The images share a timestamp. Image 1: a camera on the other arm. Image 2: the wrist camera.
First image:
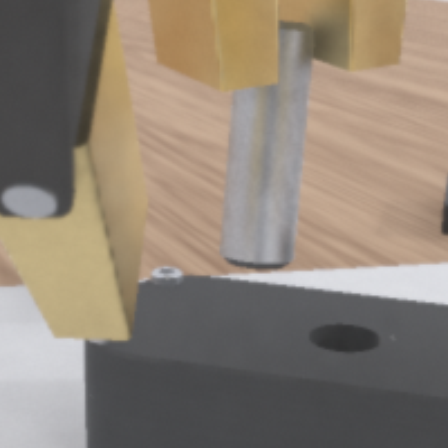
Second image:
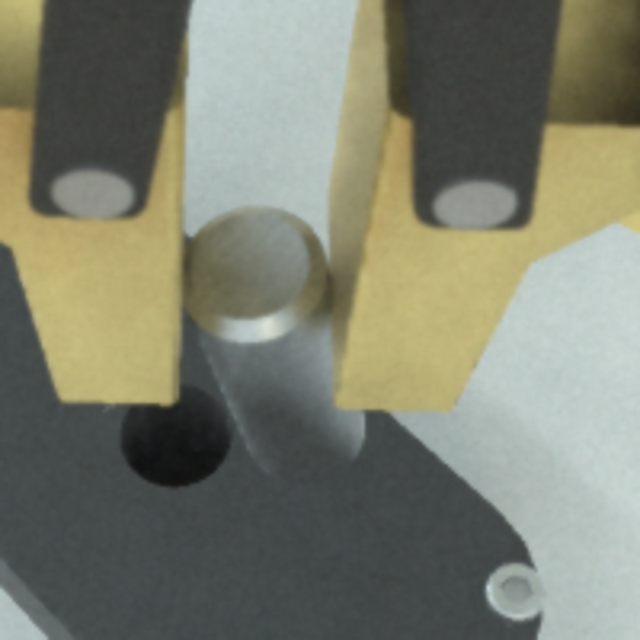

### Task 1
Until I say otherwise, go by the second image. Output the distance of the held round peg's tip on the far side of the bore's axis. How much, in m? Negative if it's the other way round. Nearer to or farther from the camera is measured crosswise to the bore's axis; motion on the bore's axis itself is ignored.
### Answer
-0.0068

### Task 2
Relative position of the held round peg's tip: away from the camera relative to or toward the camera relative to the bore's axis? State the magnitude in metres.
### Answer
0.0068 m toward
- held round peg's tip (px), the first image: (256, 263)
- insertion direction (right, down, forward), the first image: [-0.04, 0.95, 0.32]
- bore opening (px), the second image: (175, 435)
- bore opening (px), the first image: (344, 337)
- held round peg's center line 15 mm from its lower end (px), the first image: (264, 162)
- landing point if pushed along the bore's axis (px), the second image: (307, 483)
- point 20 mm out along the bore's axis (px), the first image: (352, 213)
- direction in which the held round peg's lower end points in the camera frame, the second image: [0.18, 0.42, 0.89]

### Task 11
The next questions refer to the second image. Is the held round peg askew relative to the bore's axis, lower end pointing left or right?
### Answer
right
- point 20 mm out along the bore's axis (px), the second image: (158, 343)
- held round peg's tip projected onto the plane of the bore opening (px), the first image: (253, 340)

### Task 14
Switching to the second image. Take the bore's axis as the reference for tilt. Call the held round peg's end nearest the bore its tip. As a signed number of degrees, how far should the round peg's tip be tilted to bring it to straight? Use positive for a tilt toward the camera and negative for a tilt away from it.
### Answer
+4°

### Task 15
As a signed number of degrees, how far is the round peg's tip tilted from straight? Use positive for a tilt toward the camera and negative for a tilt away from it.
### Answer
-4°
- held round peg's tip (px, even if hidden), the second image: (306, 431)
